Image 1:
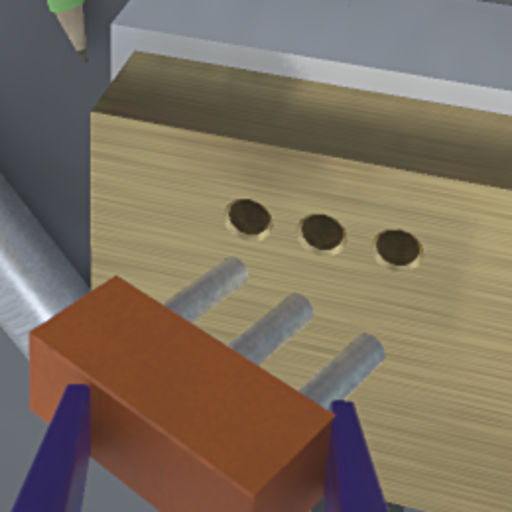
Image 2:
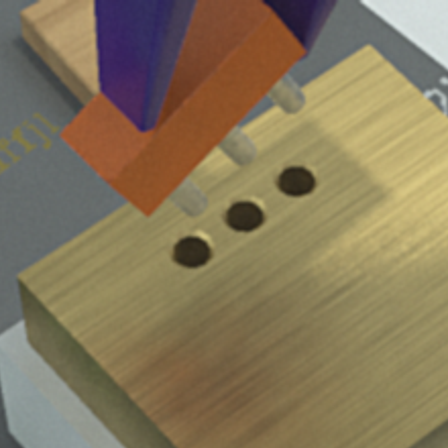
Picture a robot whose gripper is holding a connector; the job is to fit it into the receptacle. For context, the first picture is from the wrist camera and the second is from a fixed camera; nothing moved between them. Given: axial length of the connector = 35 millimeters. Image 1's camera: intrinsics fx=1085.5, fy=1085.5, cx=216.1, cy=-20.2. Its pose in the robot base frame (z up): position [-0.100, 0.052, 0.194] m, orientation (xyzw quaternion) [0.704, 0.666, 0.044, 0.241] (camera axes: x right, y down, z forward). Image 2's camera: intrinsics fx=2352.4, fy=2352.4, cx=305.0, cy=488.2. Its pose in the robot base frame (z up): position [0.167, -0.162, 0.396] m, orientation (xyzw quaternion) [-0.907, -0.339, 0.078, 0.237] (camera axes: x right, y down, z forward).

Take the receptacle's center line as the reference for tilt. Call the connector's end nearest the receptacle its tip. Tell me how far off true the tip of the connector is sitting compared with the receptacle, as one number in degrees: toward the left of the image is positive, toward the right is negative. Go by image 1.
-25°
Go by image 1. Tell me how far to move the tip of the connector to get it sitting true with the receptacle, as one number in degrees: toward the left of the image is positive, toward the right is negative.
25°
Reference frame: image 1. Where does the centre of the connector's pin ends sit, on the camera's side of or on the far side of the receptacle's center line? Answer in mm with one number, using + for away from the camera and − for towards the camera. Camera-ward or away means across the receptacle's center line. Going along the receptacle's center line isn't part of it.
0
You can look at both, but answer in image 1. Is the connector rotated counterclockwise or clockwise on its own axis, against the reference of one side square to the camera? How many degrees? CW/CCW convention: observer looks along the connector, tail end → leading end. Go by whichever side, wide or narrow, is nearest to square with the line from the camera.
counterclockwise, 32 deg
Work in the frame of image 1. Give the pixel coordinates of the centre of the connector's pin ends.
(300, 307)
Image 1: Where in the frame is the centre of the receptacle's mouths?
(321, 235)
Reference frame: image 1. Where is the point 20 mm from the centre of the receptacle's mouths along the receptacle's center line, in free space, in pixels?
(296, 320)
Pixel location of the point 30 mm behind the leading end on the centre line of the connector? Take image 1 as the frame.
(158, 424)
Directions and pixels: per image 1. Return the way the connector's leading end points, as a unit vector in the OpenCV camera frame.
[0.64, -0.27, 0.72]
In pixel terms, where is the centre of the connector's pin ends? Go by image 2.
(243, 152)
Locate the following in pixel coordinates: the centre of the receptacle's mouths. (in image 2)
(244, 213)
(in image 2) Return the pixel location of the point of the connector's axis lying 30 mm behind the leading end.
(176, 86)
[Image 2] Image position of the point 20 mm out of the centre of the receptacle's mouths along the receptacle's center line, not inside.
(244, 144)
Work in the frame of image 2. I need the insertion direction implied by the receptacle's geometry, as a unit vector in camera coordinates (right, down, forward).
[-0.02, 0.48, 0.88]
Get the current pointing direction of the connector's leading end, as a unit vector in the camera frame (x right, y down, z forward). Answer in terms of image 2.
[0.33, 0.22, 0.92]
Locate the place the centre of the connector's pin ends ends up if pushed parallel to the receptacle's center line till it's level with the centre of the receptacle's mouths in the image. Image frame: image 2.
(244, 212)
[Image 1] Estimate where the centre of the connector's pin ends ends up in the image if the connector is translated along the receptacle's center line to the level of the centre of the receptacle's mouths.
(321, 234)
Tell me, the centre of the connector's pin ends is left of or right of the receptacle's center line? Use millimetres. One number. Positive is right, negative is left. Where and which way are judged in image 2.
0
